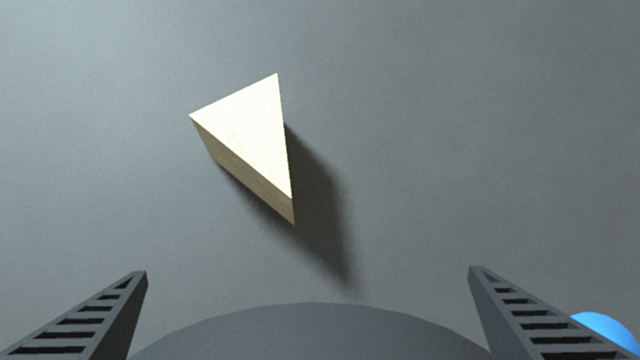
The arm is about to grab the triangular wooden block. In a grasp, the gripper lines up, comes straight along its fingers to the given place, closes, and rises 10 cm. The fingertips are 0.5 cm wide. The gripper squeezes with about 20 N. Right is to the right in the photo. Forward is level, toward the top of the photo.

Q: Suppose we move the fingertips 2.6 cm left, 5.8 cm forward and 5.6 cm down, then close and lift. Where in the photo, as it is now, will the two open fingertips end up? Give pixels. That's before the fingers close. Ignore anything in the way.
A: (137, 153) and (355, 151)

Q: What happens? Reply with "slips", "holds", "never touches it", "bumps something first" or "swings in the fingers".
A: holds
